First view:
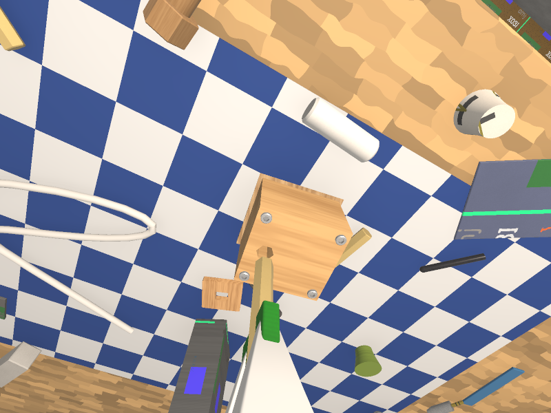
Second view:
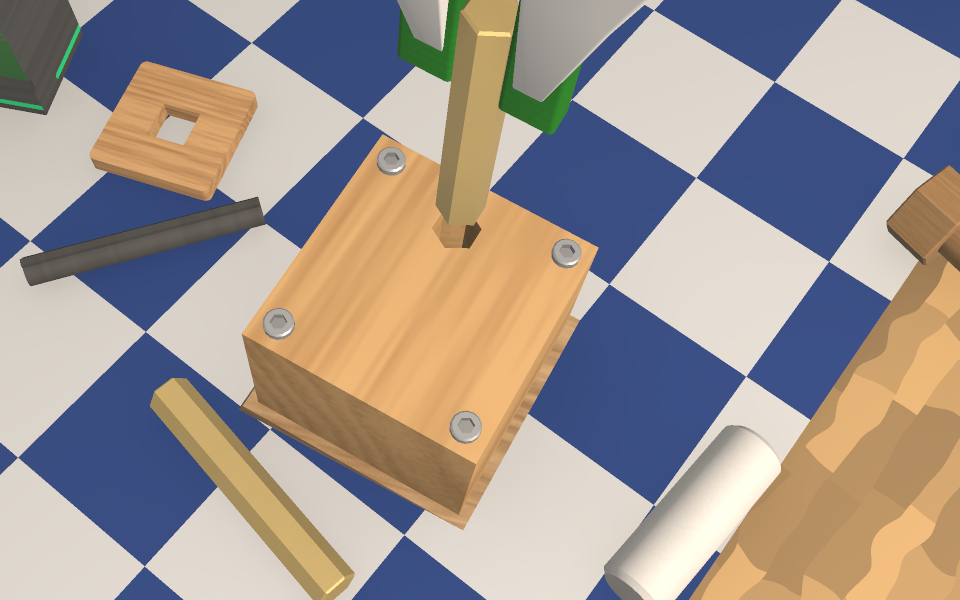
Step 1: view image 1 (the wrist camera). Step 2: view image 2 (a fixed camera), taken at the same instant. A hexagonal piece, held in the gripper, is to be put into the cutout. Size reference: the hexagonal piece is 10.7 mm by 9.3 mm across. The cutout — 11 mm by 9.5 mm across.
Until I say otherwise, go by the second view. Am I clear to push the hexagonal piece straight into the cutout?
Yes. It's lined up and straight, so slide it straight in.
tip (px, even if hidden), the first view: [264, 263]
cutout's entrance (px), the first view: [264, 252]
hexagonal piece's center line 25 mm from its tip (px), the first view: [262, 294]
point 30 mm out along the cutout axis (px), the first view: [263, 287]
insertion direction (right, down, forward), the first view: [0.00, -0.46, 0.89]
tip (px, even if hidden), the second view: [460, 206]
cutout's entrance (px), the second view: [456, 228]
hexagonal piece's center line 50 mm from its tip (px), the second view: [484, 65]
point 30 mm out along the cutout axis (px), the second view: [469, 157]
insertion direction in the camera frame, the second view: [-0.11, 0.41, 0.91]
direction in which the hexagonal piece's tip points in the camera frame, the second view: [-0.11, 0.41, 0.91]
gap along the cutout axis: 0.0101 m
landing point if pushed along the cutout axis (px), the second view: [456, 228]
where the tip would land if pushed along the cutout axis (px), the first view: [265, 252]
